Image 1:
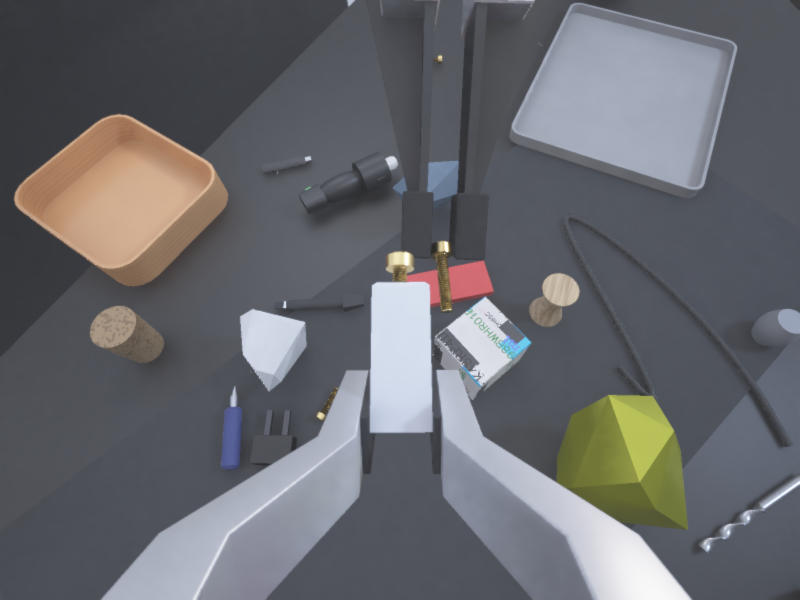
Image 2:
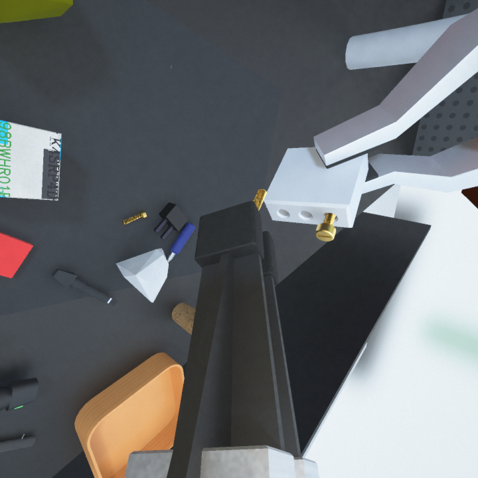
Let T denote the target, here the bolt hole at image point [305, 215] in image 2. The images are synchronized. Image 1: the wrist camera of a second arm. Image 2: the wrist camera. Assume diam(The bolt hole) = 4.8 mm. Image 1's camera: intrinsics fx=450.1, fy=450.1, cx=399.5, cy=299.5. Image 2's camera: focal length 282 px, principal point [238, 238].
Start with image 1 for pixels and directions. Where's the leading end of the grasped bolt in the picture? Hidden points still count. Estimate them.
[447, 311]

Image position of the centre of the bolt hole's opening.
[400, 300]

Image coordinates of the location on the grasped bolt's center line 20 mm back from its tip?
[441, 254]

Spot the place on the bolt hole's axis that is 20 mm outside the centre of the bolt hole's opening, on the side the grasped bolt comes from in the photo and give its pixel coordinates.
[400, 236]

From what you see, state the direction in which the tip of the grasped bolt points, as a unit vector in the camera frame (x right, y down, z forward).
[0.07, 0.96, -0.29]

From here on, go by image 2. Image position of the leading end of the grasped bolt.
[262, 191]

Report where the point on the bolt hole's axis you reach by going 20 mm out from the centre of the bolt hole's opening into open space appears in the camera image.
[291, 253]

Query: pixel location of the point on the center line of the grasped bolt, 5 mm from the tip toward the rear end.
[258, 200]

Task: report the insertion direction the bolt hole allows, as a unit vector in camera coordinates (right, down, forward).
[0.39, -0.81, 0.44]

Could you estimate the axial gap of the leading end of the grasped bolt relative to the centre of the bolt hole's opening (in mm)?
0.3 mm

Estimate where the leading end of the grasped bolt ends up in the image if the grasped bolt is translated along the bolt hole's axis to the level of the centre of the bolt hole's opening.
[262, 191]

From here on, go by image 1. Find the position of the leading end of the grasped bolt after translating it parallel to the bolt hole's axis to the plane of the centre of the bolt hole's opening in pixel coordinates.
[447, 312]

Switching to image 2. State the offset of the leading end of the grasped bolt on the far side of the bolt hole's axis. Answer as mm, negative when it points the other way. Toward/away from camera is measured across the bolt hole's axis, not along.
-4.7

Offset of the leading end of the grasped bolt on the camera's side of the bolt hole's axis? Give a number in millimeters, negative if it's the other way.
4.7

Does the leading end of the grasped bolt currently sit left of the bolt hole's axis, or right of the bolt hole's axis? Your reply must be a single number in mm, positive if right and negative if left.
-21.0

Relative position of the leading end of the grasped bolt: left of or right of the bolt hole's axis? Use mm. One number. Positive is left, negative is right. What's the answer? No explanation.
21.0

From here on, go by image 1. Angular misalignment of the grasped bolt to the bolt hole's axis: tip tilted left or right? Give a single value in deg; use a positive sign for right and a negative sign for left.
4

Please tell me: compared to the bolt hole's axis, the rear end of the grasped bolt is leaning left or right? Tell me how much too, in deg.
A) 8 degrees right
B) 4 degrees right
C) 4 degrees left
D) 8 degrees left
C
